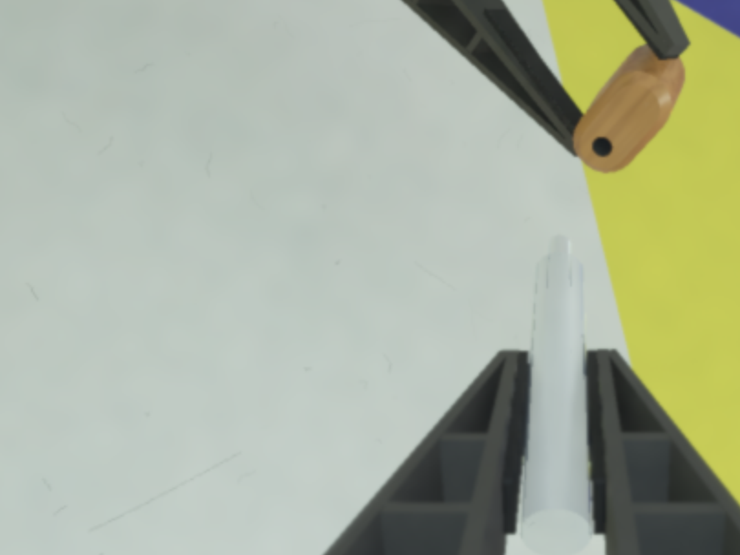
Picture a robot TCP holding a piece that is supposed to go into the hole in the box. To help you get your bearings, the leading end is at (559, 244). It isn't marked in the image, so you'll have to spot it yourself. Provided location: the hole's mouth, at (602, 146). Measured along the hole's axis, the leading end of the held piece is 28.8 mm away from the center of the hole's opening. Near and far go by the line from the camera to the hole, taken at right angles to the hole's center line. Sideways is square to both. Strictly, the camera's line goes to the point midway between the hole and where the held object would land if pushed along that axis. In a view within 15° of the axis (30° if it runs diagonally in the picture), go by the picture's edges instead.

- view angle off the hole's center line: 28 deg
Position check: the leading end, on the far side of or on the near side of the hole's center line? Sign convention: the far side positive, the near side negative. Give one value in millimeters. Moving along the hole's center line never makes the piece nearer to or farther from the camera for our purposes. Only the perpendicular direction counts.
3.2
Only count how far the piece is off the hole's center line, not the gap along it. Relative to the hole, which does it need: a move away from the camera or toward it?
toward
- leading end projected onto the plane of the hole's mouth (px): (601, 165)
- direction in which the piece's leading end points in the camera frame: [0.04, -0.63, 0.78]
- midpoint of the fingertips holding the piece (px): (558, 371)
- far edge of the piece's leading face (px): (554, 253)
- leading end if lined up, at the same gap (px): (559, 224)
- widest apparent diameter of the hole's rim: 21 px
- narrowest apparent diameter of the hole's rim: 20 px
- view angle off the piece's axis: 29 deg
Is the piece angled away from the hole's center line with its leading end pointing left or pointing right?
left
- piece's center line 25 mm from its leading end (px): (558, 334)
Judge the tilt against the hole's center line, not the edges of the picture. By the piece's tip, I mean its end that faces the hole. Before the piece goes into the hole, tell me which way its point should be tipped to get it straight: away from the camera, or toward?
Toward
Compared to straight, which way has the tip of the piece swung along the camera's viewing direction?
Away from the camera
